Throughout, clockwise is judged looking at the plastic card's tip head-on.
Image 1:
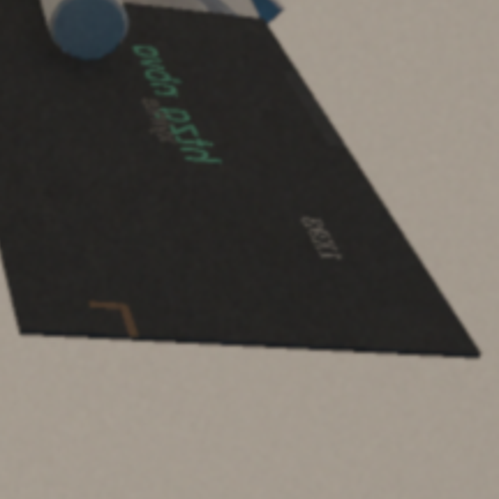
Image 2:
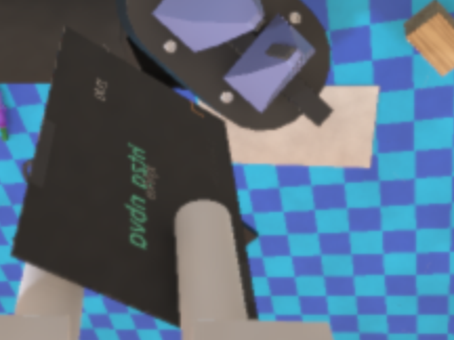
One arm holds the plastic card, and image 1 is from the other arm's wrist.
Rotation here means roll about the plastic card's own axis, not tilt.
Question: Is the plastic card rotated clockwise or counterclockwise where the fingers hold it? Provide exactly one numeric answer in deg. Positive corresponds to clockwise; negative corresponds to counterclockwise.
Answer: -32
